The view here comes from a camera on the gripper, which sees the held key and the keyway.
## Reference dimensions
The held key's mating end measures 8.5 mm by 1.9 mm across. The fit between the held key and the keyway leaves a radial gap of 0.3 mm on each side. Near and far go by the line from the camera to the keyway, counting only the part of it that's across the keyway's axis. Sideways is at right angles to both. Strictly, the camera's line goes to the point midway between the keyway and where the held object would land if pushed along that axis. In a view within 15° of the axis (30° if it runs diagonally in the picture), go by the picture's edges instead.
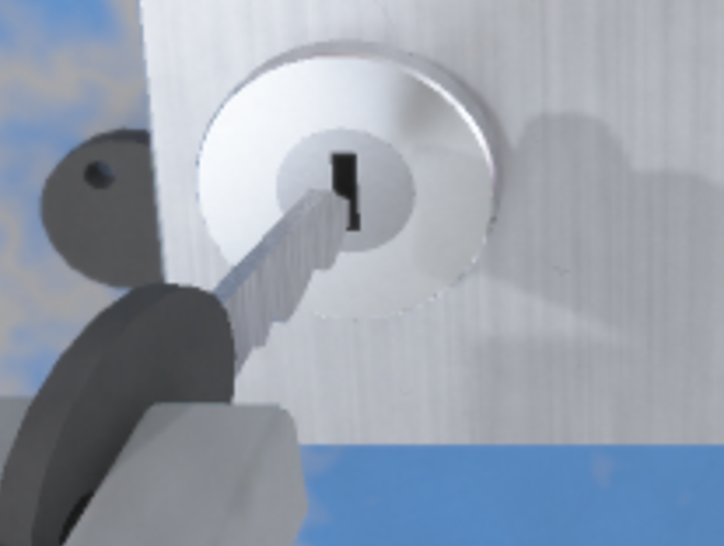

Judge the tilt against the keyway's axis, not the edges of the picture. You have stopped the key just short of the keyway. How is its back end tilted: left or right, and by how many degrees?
Left, 9°

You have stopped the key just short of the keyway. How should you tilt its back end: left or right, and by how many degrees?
Right, 9°

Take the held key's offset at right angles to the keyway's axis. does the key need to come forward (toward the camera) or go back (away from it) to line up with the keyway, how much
back, 3.7 mm

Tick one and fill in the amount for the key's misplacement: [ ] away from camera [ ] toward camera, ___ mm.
Toward camera, 3.7 mm

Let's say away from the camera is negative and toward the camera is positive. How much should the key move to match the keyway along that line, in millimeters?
-3.7 mm
